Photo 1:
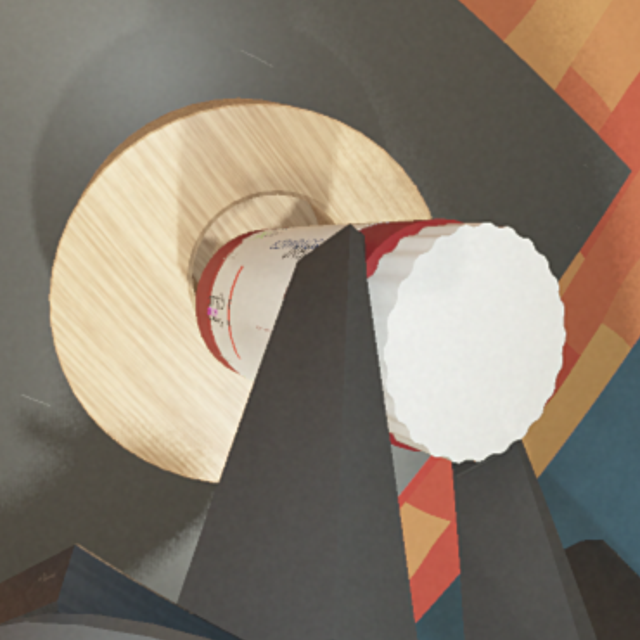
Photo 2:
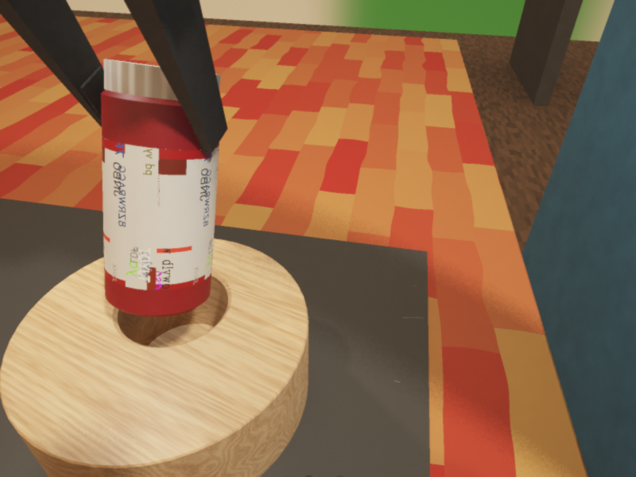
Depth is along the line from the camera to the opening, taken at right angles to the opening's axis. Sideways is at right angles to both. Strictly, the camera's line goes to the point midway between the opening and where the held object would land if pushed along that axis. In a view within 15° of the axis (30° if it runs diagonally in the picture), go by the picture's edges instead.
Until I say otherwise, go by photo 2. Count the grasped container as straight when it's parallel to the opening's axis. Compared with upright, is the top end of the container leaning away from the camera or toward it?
away

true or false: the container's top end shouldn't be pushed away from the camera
true

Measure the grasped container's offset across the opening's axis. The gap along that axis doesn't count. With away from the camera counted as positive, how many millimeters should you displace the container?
5.5 mm

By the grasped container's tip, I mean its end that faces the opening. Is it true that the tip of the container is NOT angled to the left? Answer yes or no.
no

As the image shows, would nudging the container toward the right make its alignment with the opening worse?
No
